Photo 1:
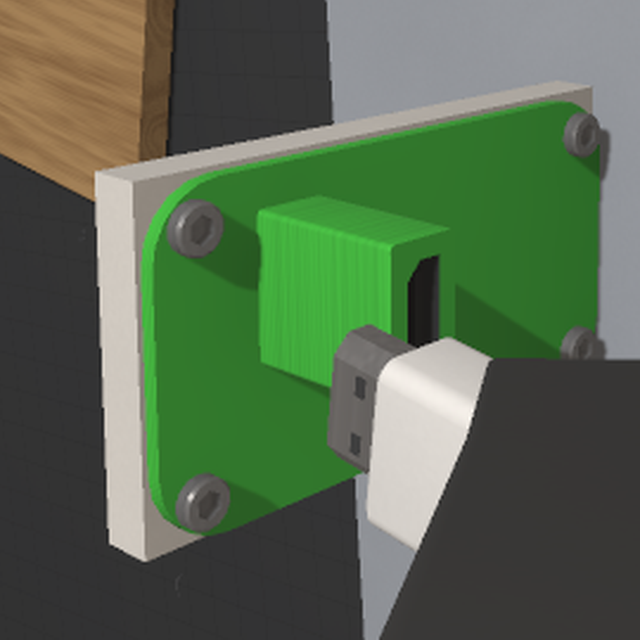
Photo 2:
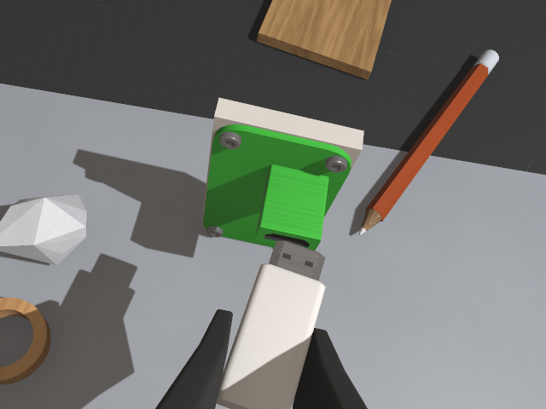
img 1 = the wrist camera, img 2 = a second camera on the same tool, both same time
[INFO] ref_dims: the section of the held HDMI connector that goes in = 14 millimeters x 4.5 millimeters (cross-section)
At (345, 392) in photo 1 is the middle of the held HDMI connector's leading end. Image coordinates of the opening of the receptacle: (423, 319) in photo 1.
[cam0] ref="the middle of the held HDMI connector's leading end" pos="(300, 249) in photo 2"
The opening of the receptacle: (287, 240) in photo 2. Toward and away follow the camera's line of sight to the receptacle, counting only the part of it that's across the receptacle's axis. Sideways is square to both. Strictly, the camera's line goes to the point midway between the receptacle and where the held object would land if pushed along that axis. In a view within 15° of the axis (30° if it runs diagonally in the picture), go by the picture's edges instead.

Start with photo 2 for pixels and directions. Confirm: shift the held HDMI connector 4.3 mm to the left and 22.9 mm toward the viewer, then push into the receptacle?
Not yet. That move goes the wrong way. Swing the held HDMI connector's back end 8° to the right, pivoting on its tip. Move the held HDMI connector 4.3 mm to the left and 22.9 mm away from the viewer. Then push it straight in.
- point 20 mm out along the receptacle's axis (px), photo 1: (554, 359)
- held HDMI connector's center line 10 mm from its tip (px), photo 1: (415, 432)
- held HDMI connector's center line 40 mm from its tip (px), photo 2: (254, 395)
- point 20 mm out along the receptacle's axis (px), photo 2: (277, 299)
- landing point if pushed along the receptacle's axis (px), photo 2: (306, 208)
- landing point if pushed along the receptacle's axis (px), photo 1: (263, 363)

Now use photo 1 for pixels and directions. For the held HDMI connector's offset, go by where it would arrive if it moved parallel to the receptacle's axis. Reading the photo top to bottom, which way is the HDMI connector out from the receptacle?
Toward the bottom

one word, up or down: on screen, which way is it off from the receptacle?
down
